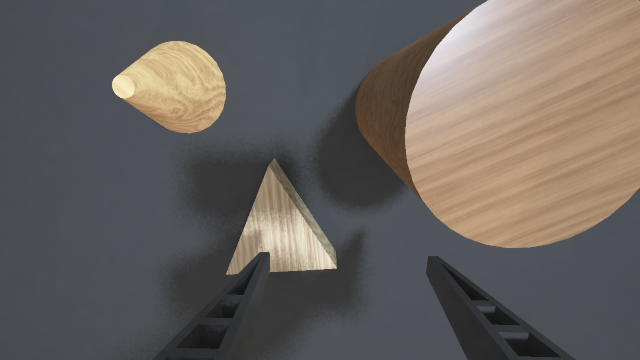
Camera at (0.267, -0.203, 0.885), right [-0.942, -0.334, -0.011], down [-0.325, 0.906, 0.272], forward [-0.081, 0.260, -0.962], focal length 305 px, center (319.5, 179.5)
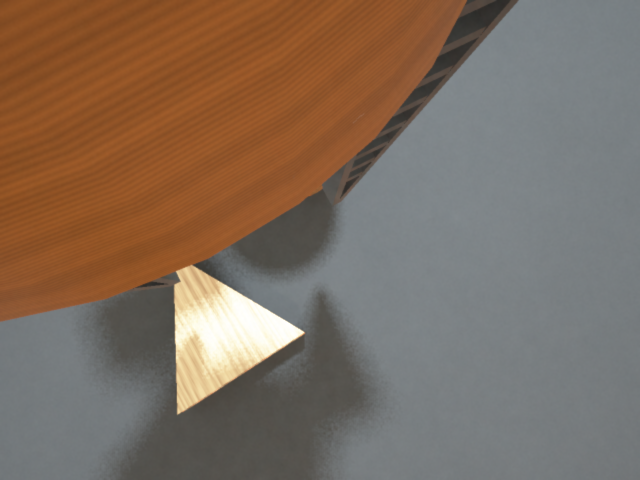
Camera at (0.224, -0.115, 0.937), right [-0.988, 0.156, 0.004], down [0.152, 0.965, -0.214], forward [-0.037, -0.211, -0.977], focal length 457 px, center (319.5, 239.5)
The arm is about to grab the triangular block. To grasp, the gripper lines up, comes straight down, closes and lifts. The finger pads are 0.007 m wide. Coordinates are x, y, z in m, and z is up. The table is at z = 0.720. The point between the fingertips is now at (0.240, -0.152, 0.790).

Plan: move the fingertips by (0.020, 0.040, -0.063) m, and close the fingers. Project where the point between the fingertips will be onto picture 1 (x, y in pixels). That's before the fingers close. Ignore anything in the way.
(283, 251)

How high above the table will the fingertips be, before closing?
0.007 m

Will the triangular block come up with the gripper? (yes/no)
no

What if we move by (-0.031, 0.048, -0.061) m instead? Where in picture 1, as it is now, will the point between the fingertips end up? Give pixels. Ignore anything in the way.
(360, 292)

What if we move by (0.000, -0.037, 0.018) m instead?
(403, 181)
